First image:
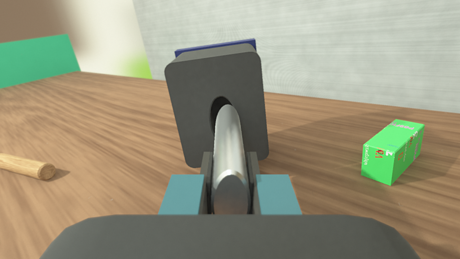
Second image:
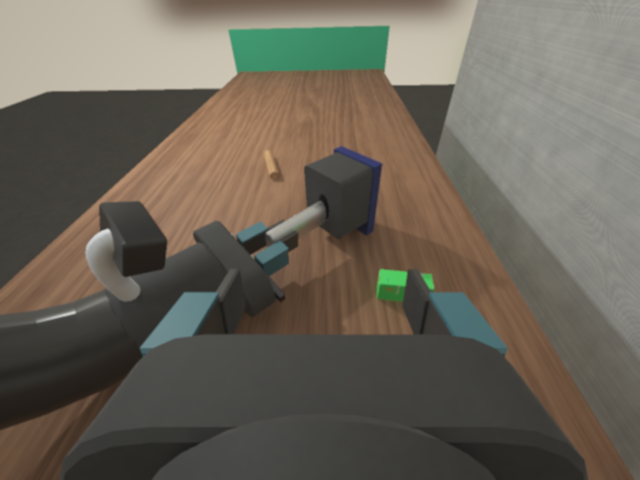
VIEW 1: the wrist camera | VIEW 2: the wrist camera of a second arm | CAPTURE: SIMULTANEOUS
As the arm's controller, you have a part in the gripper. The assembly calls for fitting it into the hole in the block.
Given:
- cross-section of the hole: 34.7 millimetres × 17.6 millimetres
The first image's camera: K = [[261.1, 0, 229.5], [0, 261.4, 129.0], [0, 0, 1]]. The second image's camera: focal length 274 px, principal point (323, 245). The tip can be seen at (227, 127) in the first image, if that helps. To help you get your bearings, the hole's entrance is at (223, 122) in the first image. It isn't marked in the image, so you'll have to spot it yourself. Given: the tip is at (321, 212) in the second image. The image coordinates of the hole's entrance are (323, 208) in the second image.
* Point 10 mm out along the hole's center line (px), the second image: (316, 211)
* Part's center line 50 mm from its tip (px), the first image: (229, 173)
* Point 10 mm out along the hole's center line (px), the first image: (223, 128)
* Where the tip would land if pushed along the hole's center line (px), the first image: (228, 124)
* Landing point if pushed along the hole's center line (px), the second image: (324, 210)
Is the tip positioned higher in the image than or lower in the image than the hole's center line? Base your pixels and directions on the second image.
Lower
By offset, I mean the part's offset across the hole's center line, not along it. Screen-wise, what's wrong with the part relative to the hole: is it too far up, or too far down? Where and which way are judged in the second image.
It's too far down on the screen.
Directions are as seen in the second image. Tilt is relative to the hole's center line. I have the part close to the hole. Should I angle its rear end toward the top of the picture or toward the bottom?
Top
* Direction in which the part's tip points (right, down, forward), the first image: [-0.02, -0.44, 0.90]
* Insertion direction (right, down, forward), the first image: [0.00, -0.41, 0.91]
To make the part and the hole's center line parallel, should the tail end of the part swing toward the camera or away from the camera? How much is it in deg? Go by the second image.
Toward, 1 deg
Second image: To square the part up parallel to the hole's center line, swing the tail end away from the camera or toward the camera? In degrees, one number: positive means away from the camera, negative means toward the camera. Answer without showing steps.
-1
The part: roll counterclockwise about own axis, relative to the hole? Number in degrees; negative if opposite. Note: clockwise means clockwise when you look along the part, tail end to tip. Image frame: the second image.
-8
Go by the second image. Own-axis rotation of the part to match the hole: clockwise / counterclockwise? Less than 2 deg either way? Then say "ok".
Counterclockwise
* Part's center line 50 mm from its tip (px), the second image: (286, 234)
